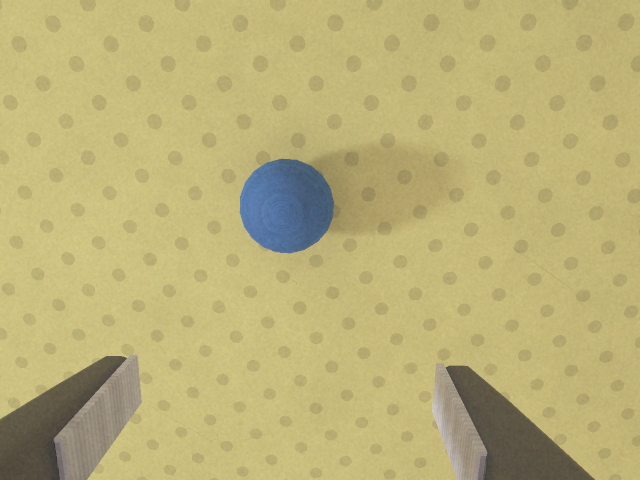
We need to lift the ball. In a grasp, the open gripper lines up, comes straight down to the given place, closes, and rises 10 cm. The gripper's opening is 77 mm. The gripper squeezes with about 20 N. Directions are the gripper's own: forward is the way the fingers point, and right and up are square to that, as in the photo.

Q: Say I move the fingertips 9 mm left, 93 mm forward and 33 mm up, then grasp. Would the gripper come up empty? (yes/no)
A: no

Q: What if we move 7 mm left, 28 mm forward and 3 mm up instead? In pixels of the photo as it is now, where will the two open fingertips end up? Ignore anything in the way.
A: [156, 320] and [393, 327]

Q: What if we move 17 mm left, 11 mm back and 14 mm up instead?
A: [44, 346] and [376, 355]

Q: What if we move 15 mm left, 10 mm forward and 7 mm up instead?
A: [99, 335] and [371, 343]

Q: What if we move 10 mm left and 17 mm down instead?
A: [110, 433] and [392, 442]

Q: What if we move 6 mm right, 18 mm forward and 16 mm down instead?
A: [187, 392] and [434, 399]
